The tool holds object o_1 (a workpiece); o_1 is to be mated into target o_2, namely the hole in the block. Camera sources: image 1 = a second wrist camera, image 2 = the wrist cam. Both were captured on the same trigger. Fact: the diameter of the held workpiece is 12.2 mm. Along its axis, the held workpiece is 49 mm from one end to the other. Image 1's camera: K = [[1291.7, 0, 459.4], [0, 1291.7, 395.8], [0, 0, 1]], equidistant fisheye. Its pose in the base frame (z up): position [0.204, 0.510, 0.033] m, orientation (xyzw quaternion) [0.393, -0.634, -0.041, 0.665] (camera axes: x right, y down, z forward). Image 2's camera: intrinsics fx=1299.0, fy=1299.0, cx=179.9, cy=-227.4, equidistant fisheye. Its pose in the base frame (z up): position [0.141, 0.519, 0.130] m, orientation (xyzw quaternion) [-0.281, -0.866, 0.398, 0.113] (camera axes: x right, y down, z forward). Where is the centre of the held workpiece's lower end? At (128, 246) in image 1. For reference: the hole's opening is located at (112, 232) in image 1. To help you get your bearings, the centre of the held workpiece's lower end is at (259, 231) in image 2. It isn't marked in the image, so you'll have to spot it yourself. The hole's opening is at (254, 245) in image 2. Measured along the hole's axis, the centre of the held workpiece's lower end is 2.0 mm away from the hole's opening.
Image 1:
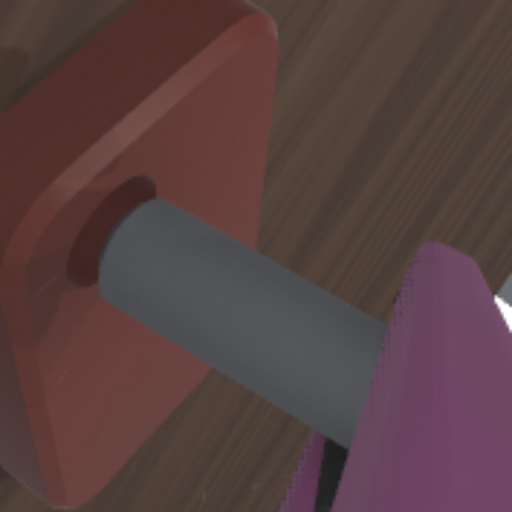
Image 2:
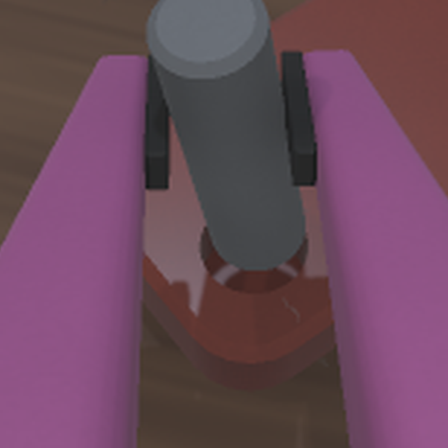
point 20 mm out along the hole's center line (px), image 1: (261, 341)
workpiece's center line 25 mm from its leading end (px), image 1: (323, 361)
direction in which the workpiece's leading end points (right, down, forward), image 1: [-0.84, -0.49, 0.22]
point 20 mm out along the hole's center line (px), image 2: (256, 165)
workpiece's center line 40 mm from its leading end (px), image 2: (217, 68)
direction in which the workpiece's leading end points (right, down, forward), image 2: [0.16, 0.71, 0.69]
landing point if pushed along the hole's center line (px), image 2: (258, 239)
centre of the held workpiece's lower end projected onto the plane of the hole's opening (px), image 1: (114, 235)
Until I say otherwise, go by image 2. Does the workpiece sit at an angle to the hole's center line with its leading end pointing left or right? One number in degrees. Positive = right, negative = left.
7.1
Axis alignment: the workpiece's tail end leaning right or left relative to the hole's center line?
left
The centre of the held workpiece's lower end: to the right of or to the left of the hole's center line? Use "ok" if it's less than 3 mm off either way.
ok
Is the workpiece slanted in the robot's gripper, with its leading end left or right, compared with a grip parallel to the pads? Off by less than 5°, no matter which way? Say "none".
right
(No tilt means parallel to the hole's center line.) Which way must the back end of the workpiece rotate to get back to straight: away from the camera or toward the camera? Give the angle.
Away from the camera, 3.7°
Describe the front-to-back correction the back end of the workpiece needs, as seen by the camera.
Leaning away from the camera
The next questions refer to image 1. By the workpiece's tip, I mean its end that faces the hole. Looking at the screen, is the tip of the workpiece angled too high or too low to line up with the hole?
Too low
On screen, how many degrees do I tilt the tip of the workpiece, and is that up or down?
4.8°, up
